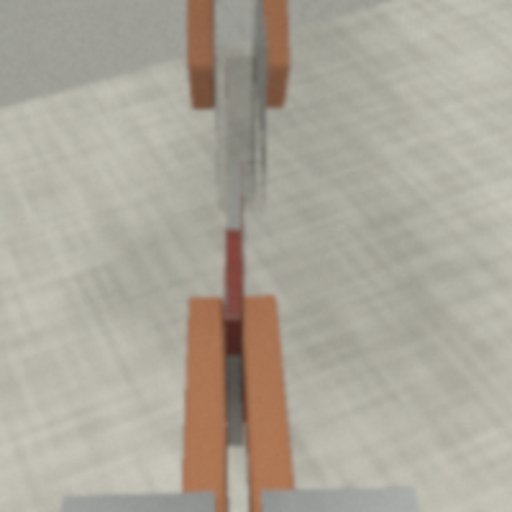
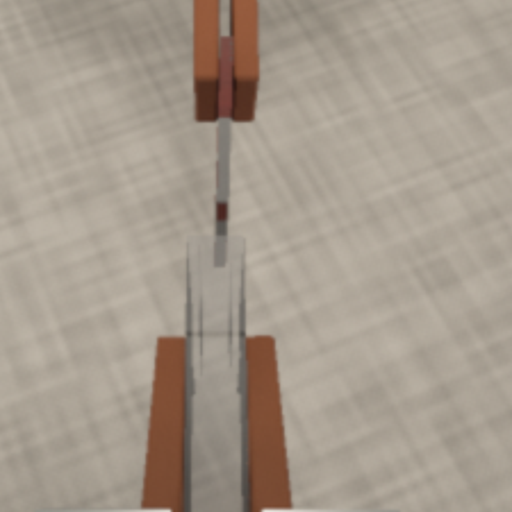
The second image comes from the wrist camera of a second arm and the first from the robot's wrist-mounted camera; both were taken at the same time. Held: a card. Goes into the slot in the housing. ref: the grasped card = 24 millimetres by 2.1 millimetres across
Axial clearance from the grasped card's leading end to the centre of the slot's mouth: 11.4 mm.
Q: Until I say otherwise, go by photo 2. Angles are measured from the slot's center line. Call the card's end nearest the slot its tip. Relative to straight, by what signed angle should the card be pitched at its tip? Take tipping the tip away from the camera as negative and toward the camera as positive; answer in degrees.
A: -2°
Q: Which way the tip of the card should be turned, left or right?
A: It should be turned to the right.
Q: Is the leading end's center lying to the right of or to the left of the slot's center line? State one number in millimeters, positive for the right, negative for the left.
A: +0.9
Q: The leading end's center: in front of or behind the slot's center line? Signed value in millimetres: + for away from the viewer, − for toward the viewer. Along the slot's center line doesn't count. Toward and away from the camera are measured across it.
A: +9.3
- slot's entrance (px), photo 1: (240, 134)
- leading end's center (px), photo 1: (236, 227)
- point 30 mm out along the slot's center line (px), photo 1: (246, 256)
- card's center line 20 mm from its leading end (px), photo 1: (235, 320)
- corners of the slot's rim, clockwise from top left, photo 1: (225, 57), (255, 56), (254, 203), (227, 204)
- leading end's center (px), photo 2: (220, 237)
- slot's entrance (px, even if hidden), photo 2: (215, 278)
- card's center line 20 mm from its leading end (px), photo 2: (223, 135)
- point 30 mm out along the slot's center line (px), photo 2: (214, 110)
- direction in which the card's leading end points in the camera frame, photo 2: [-0.04, 0.92, -0.40]
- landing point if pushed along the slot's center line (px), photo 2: (221, 301)
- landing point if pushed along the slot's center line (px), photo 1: (235, 184)
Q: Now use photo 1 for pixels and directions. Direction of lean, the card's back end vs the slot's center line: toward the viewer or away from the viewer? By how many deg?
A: 1° away
